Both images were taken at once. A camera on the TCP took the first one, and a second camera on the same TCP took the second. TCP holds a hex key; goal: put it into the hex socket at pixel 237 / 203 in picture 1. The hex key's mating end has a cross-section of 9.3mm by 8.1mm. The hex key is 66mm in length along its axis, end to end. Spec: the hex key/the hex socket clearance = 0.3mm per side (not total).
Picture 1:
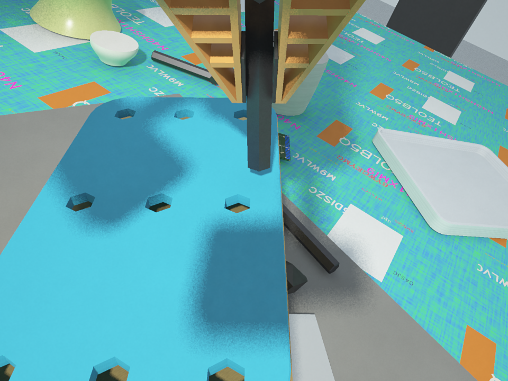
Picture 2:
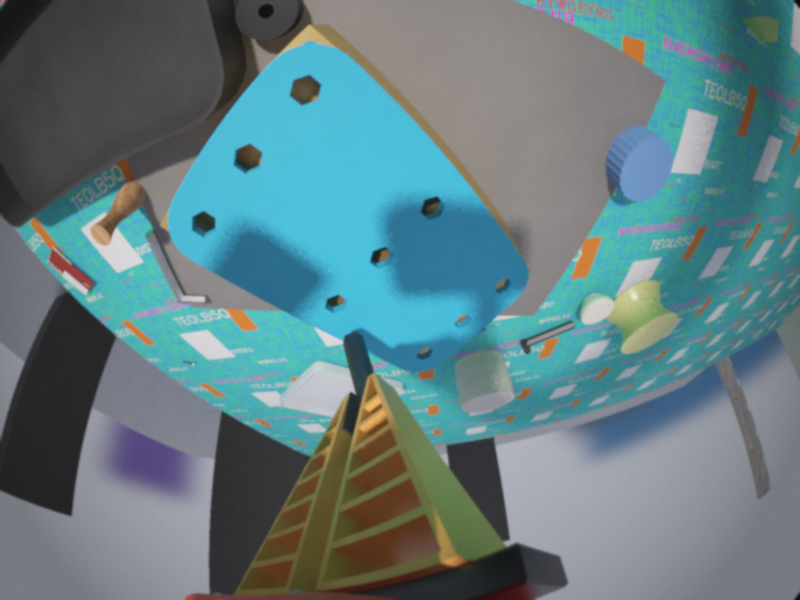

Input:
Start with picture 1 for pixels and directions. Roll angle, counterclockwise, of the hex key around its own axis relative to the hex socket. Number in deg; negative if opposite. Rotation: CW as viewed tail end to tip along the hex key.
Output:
0
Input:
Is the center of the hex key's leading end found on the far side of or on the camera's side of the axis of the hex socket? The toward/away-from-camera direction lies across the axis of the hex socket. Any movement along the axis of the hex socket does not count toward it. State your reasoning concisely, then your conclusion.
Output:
Picture 1: tip at (258, 165), hex socket at (237, 203)
Picture 2: tip at (352, 338), hex socket at (336, 304)
Let g be the gap along the axis, d the offset away from picture 1's camera, and s the offset to the right in picture 1
s ≈ 7.7 mm
In picture 1 it looks 13.7 mm out along the axis: 0.75 g + 0.66 d - 0.02 s = 13.7
In picture 2 it looks 3.4 mm across the axis (right is positive): 0.66 d - 0.75 s = 3.4
Solving: g = 6.2 mm, d = 13.9 mm
Answer: far side
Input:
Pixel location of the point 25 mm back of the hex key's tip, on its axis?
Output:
(259, 102)
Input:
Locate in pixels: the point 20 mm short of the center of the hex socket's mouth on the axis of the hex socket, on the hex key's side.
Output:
(235, 155)
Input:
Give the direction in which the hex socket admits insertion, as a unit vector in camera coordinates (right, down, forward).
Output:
[0.00, 0.77, 0.64]
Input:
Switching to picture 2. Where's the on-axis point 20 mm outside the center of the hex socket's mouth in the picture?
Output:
(344, 338)
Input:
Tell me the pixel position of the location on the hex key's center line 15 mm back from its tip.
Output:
(359, 364)
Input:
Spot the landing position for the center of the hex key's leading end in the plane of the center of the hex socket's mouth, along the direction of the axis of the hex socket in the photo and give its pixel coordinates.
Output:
(349, 328)
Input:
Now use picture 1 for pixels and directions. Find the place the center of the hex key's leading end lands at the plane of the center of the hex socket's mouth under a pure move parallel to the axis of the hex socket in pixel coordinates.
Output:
(258, 178)
